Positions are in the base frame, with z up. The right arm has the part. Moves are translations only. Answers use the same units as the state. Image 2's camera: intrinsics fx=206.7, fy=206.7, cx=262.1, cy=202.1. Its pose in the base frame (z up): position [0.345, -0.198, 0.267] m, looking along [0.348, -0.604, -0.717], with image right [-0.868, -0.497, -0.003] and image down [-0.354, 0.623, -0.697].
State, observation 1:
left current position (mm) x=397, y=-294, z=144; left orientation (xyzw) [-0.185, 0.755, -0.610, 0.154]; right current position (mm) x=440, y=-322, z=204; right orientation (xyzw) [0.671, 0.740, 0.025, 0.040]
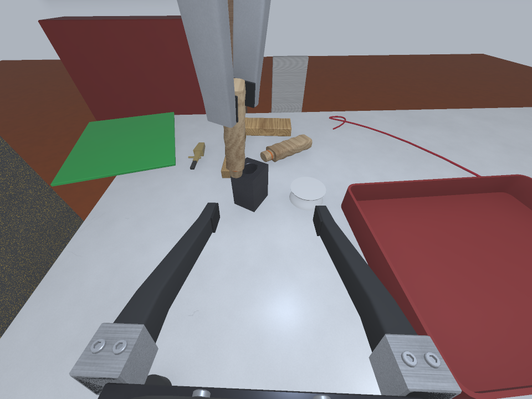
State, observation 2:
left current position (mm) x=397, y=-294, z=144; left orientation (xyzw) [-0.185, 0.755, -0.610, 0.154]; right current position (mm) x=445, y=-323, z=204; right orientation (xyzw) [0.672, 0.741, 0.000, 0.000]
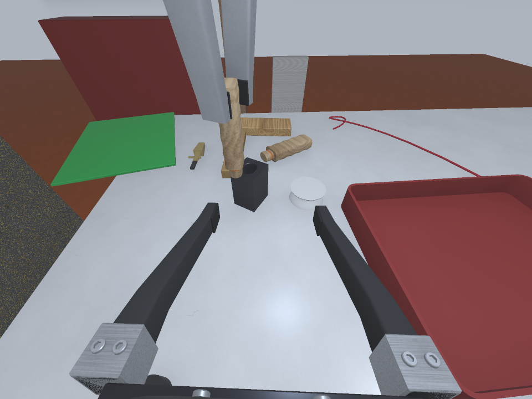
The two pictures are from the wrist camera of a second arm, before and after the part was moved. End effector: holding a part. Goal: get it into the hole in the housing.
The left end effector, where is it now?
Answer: x=397, y=-294, z=144

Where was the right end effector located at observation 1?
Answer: x=440, y=-322, z=204

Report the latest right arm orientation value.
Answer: [0.672, 0.741, 0.000, 0.000]
